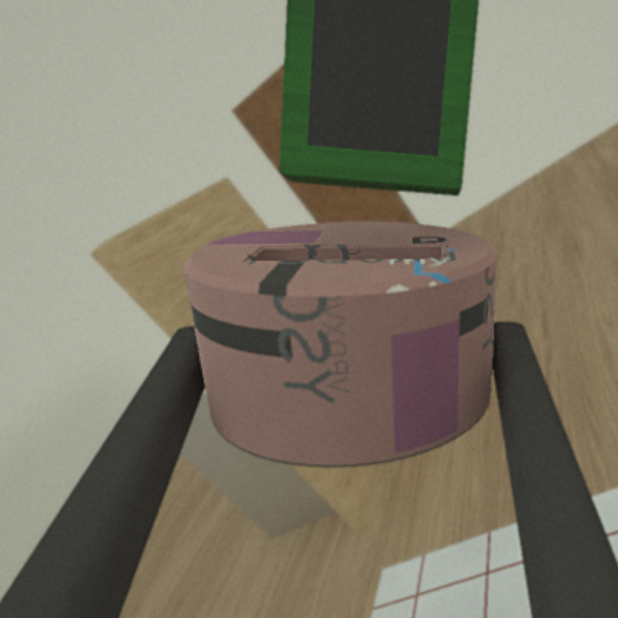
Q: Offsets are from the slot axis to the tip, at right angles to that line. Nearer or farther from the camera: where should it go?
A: nearer
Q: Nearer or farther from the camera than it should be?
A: farther
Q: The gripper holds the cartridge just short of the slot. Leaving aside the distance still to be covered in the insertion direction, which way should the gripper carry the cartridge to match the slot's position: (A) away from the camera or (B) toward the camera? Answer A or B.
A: B
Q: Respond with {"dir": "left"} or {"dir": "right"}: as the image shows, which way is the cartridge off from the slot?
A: {"dir": "right"}
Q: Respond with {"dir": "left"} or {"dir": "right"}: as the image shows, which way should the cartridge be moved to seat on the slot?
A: {"dir": "left"}
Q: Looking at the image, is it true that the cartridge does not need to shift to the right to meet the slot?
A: Yes
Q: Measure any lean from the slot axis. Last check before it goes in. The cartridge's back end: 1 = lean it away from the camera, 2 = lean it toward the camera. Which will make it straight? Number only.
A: 2
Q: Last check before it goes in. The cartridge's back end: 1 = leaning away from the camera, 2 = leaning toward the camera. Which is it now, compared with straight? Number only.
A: 1
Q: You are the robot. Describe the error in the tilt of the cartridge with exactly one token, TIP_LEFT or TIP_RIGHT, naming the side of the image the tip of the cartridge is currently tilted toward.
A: TIP_LEFT
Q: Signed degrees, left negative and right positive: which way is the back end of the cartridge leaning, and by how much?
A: +7°
